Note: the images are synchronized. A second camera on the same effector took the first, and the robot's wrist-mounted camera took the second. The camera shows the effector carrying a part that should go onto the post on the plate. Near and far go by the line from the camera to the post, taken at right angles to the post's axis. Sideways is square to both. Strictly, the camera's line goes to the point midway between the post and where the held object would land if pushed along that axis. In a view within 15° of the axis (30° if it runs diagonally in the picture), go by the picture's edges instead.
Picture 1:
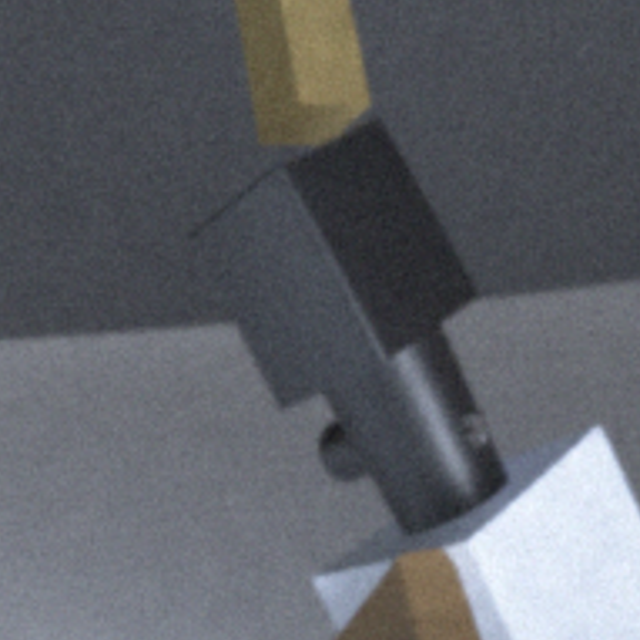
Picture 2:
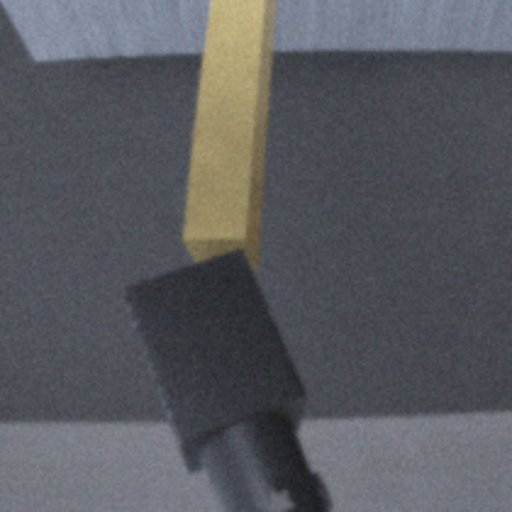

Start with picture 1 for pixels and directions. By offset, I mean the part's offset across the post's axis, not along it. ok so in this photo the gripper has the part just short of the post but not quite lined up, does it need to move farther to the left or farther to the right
farther to the right
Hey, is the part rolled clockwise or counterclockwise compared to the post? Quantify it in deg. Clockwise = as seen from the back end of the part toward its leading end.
Clockwise, 9°
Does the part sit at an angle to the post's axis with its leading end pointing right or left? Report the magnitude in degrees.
Left, 21°
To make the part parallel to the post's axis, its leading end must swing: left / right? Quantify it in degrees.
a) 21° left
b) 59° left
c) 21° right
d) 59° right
c
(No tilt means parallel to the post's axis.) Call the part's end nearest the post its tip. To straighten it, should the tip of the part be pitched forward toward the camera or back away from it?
The tip should be pitched back away from the camera.
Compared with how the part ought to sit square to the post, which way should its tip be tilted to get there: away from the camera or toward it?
Away from the camera
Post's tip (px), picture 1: [313, 125]
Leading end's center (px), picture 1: [281, 176]
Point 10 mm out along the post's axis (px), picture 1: [333, 250]
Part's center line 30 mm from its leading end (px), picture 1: [463, 523]
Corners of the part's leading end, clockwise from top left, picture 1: [183, 238], [274, 165], [381, 110], [286, 185]
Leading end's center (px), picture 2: [186, 294]
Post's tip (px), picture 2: [221, 255]
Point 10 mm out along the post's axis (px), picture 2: [215, 352]
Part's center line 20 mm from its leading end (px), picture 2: [263, 480]
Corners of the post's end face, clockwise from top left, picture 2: [183, 239], [246, 239], [257, 270], [199, 270]
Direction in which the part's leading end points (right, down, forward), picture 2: [-0.42, -0.85, 0.33]
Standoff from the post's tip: 4.0 mm
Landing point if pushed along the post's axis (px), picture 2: [189, 257]
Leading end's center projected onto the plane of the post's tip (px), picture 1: [273, 127]
